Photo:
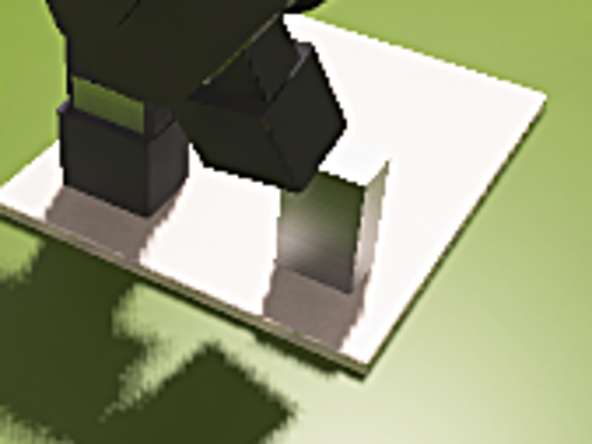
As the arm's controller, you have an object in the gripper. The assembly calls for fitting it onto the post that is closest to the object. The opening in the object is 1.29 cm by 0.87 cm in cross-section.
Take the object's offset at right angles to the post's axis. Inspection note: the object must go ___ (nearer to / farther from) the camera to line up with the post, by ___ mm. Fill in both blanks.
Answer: Farther from, 6.7 mm
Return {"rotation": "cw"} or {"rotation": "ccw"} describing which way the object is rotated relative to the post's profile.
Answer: {"rotation": "cw"}
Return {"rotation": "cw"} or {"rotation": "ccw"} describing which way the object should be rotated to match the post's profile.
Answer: {"rotation": "ccw"}
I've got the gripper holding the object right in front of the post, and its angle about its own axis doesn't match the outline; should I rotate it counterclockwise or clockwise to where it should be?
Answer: Rotate it 7° counterclockwise.
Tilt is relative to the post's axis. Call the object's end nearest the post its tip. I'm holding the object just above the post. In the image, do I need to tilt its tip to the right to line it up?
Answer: No
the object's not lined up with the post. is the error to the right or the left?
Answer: to the left
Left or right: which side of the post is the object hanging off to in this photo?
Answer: left
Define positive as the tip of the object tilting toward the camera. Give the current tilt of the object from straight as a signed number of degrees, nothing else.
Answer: -11
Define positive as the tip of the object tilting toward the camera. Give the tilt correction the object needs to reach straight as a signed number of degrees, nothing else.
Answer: 11
